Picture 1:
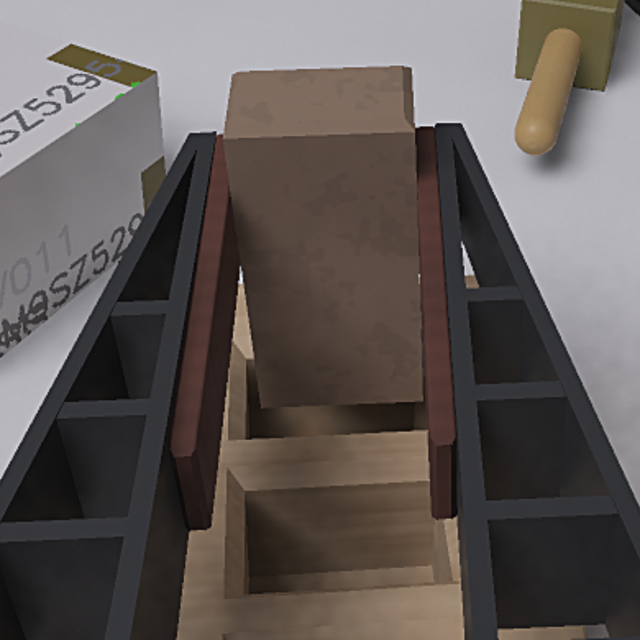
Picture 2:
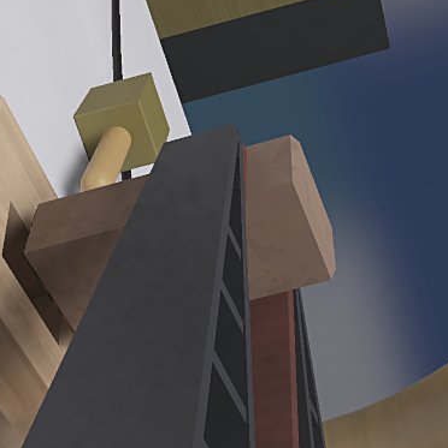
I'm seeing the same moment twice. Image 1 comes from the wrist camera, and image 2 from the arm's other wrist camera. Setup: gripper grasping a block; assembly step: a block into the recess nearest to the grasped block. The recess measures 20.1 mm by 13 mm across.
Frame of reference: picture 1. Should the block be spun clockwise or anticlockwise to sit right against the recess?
anticlockwise
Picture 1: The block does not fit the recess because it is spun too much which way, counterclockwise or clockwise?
clockwise
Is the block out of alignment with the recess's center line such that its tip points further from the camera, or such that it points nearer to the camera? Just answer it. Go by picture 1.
further
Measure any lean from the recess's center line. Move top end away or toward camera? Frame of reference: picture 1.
away
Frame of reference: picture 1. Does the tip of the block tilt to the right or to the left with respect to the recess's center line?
right
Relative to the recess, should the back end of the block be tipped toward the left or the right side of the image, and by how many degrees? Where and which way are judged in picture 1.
Toward the right side, 4 degrees
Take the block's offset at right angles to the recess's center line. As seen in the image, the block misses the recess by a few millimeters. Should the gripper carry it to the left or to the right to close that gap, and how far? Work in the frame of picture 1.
To the left, 0.9 mm
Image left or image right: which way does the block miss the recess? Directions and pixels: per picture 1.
Image right
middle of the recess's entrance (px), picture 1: (335, 381)
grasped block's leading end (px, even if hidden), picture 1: (343, 374)
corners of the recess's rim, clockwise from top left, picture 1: (245, 346), (418, 339), (430, 418), (244, 427)
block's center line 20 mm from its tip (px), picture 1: (332, 241)
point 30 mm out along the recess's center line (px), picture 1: (336, 158)
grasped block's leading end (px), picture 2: (54, 275)
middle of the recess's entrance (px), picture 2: (44, 272)
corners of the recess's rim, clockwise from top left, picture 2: (19, 190), (74, 287), (70, 352), (9, 255)
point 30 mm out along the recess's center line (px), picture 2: (252, 218)
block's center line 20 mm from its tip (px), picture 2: (188, 240)
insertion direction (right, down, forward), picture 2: [-0.97, 0.25, 0.04]
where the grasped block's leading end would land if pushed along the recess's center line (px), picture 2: (47, 277)
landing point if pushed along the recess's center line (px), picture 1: (343, 381)
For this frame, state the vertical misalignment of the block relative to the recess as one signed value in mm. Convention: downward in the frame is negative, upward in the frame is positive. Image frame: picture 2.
-0.7 mm
